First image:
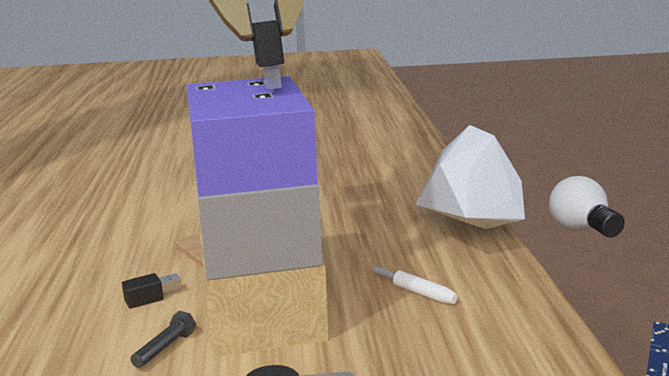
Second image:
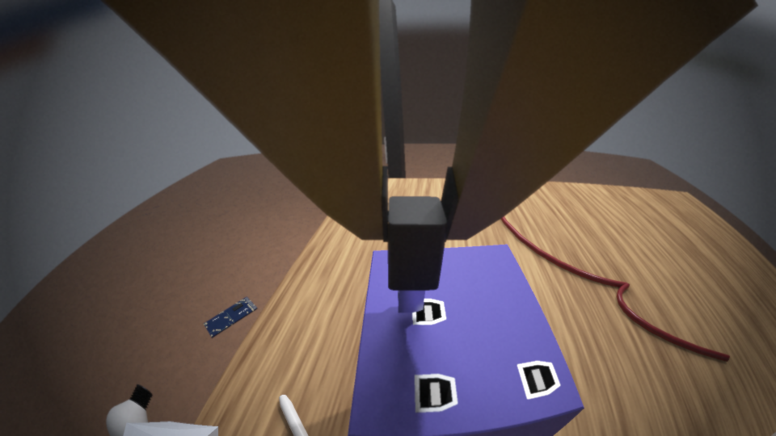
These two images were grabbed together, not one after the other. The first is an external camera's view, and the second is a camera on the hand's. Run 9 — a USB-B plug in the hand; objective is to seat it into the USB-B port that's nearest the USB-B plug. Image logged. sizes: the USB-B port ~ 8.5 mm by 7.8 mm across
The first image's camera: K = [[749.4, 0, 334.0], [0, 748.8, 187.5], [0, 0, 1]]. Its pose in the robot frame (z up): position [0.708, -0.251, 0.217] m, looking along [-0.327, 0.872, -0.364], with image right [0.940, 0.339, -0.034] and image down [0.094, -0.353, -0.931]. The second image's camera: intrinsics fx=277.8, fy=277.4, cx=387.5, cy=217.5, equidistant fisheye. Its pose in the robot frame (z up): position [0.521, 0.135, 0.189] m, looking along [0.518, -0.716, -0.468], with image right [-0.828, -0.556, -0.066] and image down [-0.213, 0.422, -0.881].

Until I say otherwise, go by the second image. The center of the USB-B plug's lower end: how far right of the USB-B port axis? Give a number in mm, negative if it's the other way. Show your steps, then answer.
Tip at [410, 303], USB-B port at [428, 311]
Gap along the axis ≈ 3.8 mm
Pushed straight in, it lands at [410, 311]
Its miss has a component of 18.3 px left
Scale that way ≈ 3.25 px/mm
Offset = 18.3 / 3.25 = 5.6 mm
=> -5.6

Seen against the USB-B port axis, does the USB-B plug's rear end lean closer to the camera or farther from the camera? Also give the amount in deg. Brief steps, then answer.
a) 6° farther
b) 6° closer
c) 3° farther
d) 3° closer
If it were straight, the USB-B plug would be seen about 44° from end-on
It's seen about 41° from end-on
Its rear end leans 44 - 41 = 3° closer to the camera, so its tip points farther from the camera
=> d

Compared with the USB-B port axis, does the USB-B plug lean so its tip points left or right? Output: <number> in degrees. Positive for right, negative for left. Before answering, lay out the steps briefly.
Tip at [410, 303]
30 mm back along its center line: [415, 217]
If it were straight, that would be at [407, 213]
The difference has a component of 8.4 px right
At about 4.24 px/mm, that's 8.4 / 4.24 = 2.0 mm
Its rear end leans asin(2.0 / 30) = 4° that way, so its tip points left
=> -4
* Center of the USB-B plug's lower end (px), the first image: [273, 87]
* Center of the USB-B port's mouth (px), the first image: [262, 95]
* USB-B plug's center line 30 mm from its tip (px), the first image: [265, 27]
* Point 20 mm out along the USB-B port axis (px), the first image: [259, 56]
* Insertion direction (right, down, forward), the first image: [0.03, 0.93, 0.36]
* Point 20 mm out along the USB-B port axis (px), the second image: [430, 259]
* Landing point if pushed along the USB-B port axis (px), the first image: [273, 94]

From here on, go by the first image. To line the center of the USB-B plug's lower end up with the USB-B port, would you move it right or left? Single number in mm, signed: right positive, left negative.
-5.6

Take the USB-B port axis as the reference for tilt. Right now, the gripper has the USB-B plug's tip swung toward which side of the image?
Right

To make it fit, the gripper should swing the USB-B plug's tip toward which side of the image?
Left
